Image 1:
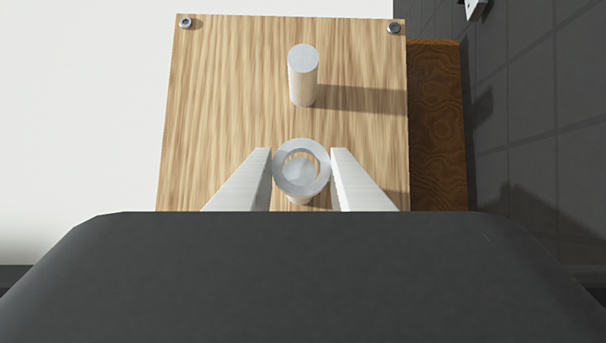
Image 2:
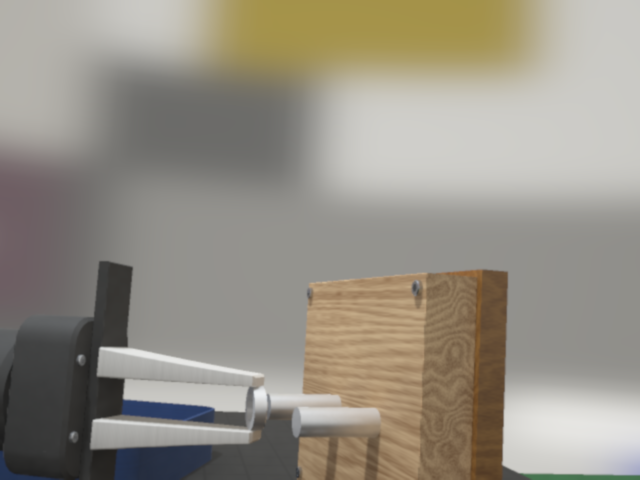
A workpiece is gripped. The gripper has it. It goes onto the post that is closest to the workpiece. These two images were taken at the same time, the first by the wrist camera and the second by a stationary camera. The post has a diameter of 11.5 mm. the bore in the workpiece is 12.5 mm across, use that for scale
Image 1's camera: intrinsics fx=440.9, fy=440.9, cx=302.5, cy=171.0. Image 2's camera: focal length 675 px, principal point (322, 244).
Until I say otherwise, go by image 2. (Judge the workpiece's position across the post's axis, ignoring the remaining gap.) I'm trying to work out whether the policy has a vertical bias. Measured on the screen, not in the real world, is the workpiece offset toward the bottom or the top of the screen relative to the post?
Bottom
